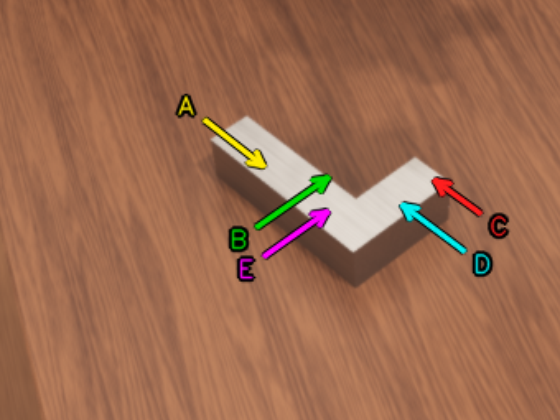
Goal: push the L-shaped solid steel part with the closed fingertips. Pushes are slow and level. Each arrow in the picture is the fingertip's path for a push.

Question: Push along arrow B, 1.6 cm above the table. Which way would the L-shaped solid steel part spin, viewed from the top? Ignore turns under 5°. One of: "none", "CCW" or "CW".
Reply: CW
